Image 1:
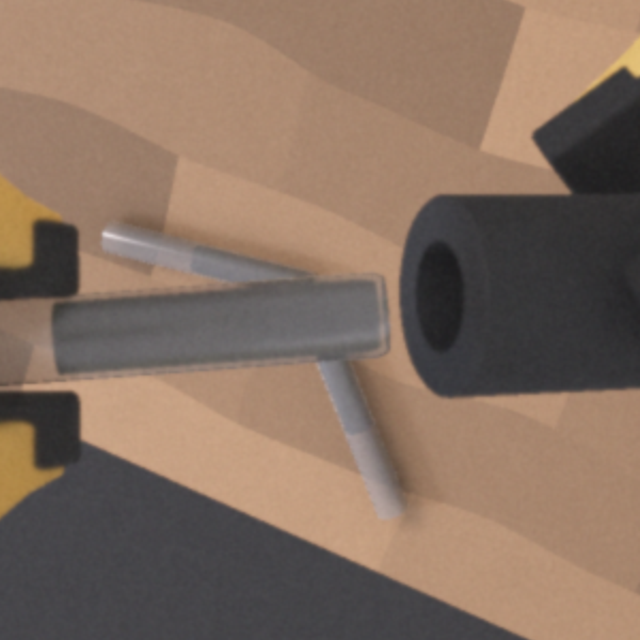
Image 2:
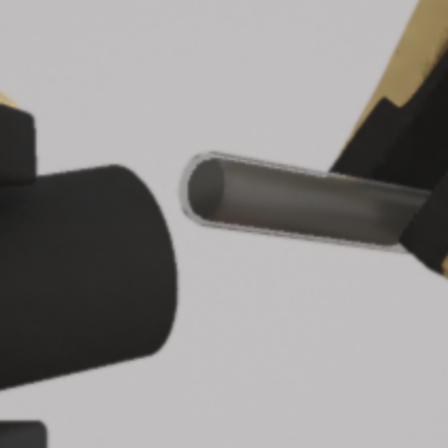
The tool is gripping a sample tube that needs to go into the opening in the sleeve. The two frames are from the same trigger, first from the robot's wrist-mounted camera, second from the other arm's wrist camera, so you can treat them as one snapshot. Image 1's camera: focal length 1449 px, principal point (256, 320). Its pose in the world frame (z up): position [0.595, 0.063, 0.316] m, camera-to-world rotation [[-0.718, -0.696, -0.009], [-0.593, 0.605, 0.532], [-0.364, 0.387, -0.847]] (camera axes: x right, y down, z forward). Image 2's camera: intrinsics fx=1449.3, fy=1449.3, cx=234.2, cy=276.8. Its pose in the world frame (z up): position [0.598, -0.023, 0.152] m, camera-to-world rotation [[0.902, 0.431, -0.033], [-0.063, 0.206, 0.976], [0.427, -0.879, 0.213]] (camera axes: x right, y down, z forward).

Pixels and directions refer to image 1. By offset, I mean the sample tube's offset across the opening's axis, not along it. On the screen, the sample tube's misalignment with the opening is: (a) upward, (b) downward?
(b) downward
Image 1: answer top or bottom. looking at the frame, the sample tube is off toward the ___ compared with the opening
bottom
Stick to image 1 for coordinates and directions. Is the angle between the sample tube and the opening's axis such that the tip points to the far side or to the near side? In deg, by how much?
Near side, 19°
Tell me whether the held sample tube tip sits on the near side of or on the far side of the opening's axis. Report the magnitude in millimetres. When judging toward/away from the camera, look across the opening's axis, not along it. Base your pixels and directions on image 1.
Near side, 6.7 mm
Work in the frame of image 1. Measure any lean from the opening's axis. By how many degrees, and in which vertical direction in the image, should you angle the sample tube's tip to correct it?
3° down
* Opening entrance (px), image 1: (439, 296)
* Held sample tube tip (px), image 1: (385, 314)
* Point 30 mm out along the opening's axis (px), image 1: (155, 303)
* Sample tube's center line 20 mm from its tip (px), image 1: (179, 329)
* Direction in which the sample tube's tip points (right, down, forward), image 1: [1.00, -0.07, -0.01]
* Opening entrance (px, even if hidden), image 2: (130, 260)
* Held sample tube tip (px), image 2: (201, 187)
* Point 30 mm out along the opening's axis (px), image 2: (352, 217)
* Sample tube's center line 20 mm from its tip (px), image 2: (326, 207)
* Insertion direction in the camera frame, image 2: [-0.84, 0.17, -0.51]
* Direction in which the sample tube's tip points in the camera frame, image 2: [-0.72, -0.08, -0.69]
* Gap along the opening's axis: 8.9 mm
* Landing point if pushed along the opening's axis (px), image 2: (129, 199)
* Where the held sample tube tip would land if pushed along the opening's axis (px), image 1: (468, 311)
